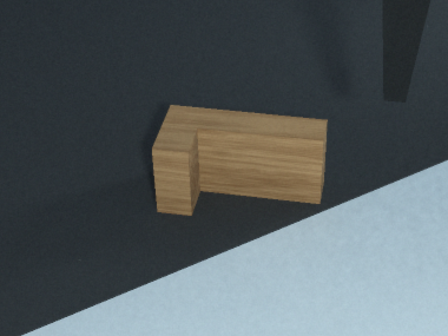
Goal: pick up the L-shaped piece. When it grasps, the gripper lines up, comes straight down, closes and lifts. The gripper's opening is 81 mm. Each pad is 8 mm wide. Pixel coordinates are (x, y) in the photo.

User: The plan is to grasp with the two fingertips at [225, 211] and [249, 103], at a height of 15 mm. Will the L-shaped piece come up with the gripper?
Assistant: Yes
